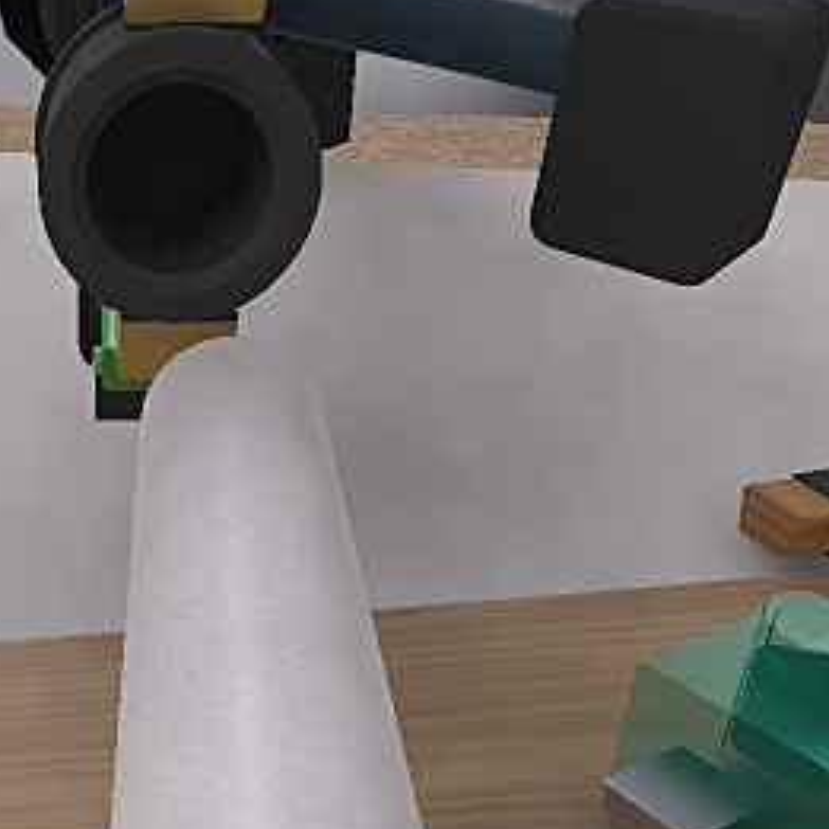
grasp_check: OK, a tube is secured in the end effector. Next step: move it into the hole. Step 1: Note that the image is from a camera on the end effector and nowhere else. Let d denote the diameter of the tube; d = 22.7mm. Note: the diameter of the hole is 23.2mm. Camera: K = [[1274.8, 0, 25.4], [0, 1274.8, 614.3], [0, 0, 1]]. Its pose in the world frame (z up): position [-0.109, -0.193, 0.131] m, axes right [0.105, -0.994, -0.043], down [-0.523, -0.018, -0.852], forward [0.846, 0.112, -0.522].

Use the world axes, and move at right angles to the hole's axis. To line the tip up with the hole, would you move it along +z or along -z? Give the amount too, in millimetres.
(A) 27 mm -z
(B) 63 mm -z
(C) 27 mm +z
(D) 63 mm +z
C

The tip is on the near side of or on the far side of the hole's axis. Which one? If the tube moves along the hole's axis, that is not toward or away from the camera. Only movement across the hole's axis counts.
Far side

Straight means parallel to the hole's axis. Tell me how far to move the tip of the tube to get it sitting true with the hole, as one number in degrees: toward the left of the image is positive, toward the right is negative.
3°

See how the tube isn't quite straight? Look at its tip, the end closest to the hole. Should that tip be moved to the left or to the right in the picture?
Left

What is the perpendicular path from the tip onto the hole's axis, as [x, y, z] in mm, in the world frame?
[-0.3, 6.4, 27.3]

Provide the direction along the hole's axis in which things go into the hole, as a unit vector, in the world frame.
[1.00, 0.06, 0.00]

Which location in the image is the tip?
(230, 422)

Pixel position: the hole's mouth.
(179, 186)

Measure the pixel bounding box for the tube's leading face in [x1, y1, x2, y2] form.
[141, 336, 321, 501]

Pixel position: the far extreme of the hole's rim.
(201, 275)

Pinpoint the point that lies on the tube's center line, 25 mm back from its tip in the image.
(237, 510)

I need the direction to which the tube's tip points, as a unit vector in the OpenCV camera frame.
[0.11, -0.52, 0.85]

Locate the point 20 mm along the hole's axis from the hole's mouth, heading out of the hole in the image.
(190, 228)

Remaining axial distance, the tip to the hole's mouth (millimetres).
Can't tell exactly from nearly end-on: about 7 to 25 mm. A look from the side would help.

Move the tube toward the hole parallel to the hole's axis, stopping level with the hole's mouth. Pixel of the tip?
(223, 393)
